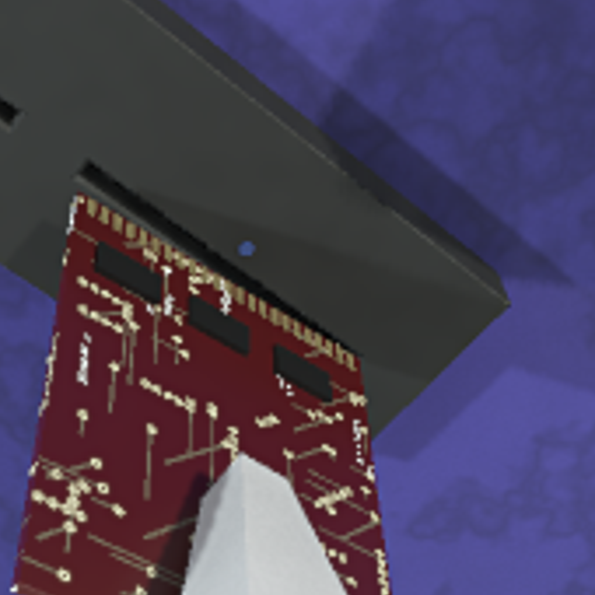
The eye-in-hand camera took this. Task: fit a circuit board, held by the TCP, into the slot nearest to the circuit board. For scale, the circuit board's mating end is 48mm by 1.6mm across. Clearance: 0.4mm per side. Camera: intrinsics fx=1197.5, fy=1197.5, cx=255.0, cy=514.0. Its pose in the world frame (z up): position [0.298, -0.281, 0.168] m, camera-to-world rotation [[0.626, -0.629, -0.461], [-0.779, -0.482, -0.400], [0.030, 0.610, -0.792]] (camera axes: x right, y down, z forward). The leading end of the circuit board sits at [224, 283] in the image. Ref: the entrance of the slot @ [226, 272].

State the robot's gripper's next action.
Tilt the circuit board's back end 8 deg closer to the camera, pivoting on its leading end. Turn it 3 deg clockwise, as seen from its back end. Then push it straight in.
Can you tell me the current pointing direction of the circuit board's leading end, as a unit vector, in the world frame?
[0.11, 0.08, -0.99]
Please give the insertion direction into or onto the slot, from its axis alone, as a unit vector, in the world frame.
[0.00, 0.00, -1.00]
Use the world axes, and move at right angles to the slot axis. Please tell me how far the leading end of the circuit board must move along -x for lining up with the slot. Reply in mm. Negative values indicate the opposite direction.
-0.2
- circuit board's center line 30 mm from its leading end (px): [226, 423]
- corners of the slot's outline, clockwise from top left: [88, 163], [359, 357], [348, 368], [78, 177]
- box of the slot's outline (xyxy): [78, 163, 359, 368]
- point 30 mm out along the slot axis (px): [228, 381]
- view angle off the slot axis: 26 deg
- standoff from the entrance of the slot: 3.5 mm
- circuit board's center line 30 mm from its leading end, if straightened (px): [227, 396]
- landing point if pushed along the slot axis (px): [224, 272]
